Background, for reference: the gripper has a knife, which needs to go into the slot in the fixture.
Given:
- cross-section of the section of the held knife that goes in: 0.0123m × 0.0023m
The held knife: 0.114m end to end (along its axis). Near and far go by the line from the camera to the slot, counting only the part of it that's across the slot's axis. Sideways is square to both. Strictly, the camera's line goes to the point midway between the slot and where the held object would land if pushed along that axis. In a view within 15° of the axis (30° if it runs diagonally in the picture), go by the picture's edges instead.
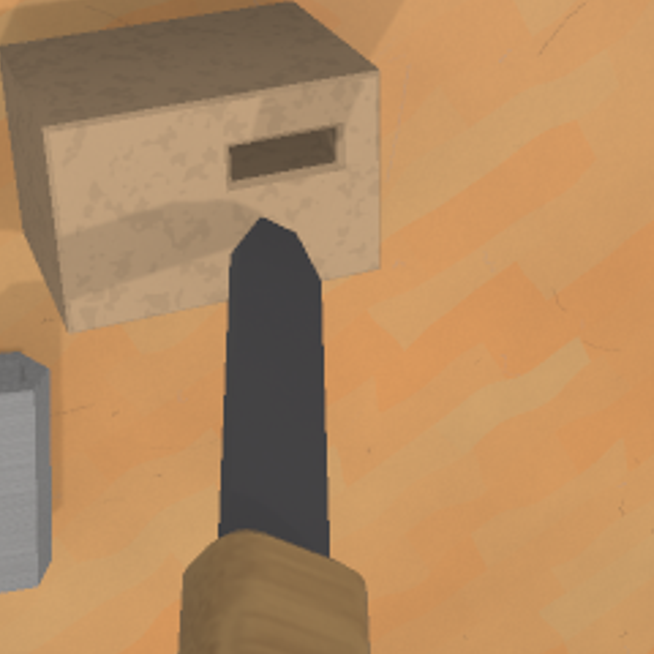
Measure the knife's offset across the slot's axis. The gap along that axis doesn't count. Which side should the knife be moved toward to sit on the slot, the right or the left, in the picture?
right
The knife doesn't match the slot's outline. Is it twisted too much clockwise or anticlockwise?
clockwise
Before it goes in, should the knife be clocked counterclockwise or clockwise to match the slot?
counterclockwise
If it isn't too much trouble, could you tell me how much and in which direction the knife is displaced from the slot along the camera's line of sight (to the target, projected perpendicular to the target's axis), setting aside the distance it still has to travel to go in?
4.3 mm away from the camera
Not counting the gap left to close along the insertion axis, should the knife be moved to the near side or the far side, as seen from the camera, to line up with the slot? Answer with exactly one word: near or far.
near
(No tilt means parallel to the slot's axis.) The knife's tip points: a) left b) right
b
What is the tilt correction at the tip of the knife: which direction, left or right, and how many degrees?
Left, 24°
